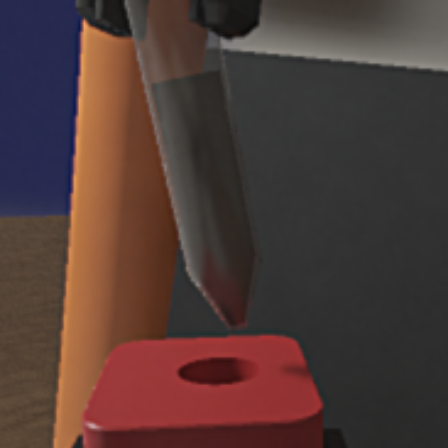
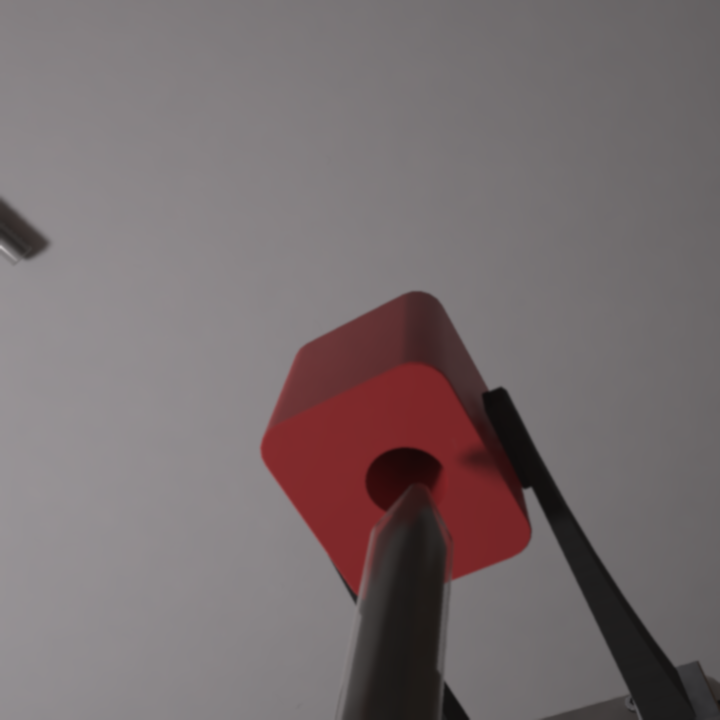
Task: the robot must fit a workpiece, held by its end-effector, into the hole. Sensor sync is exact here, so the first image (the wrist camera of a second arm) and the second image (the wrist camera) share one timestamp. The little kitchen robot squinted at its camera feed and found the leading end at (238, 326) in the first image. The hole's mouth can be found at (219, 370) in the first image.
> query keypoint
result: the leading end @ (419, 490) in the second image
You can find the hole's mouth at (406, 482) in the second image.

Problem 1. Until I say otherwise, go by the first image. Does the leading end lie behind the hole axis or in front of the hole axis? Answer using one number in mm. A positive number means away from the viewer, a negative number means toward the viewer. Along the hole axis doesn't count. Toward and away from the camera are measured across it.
+2.0

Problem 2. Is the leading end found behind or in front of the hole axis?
behind

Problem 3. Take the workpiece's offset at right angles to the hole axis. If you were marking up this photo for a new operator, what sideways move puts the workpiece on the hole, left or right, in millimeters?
Left, 3.4 mm

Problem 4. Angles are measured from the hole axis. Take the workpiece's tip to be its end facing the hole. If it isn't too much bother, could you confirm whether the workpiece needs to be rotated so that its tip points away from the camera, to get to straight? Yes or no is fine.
No

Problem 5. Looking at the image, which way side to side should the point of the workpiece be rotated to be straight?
Left

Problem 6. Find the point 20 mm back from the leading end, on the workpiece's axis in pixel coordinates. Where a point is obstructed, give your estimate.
(213, 212)

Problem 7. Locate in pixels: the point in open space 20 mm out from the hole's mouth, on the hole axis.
(214, 253)

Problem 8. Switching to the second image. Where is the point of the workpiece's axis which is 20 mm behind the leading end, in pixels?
(405, 592)

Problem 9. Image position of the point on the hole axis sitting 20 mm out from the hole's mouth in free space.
(404, 559)

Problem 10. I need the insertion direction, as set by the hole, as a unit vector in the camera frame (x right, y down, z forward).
[0.08, -0.40, 0.91]

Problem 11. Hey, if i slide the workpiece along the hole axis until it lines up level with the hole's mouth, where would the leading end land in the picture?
(419, 466)

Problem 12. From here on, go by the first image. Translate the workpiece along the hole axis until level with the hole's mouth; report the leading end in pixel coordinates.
(239, 365)

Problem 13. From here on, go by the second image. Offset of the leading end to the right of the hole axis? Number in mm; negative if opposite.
+2.1

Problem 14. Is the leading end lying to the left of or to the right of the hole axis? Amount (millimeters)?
2.1 mm right
